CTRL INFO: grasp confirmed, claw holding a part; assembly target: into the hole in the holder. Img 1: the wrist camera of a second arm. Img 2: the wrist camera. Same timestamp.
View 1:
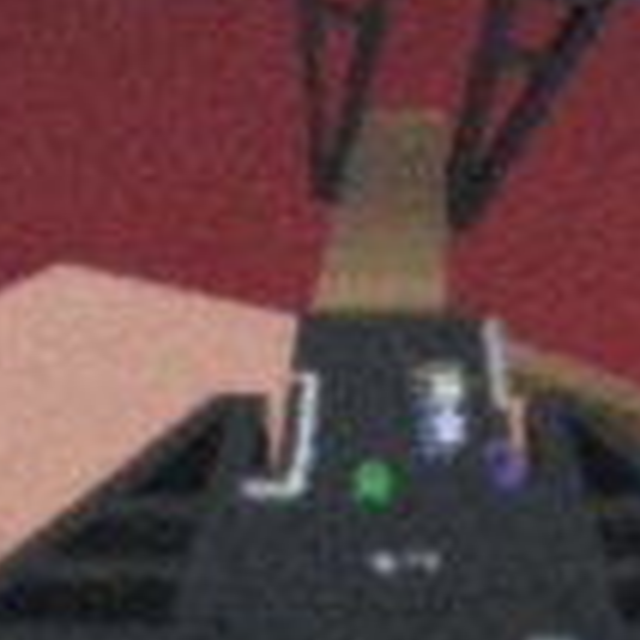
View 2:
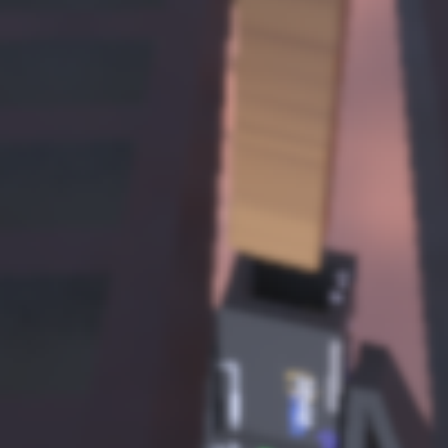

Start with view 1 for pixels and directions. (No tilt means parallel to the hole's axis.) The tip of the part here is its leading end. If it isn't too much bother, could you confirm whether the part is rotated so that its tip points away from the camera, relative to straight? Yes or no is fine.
No
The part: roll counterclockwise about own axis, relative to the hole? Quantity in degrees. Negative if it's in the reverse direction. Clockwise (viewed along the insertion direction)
-1
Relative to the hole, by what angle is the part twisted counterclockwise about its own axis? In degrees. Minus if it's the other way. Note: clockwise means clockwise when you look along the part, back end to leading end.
-1
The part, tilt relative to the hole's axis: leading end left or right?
left
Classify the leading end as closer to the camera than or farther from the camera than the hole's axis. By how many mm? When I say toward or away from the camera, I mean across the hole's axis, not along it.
0.7 mm farther
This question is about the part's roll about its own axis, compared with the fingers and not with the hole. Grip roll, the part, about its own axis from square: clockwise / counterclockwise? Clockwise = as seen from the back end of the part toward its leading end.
clockwise
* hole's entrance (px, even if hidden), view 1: (396, 377)
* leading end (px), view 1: (379, 345)
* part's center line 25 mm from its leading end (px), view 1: (388, 269)
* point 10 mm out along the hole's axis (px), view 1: (396, 333)
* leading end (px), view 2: (279, 234)
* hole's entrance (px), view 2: (289, 280)
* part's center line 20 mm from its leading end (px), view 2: (286, 131)
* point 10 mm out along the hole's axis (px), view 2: (290, 236)
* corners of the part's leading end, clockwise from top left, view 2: (244, 201), (330, 222), (317, 269), (227, 246)
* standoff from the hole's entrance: 8.9 mm
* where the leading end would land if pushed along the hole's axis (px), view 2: (279, 273)
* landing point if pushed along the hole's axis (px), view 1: (378, 384)
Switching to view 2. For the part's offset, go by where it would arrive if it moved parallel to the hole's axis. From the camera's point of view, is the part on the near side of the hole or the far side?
The far side.
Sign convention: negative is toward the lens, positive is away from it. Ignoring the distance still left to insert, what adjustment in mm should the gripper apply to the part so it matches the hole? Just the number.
-1.1
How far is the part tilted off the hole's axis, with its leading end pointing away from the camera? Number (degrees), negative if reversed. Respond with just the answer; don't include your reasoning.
-3
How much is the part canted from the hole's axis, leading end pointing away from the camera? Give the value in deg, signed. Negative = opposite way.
-3
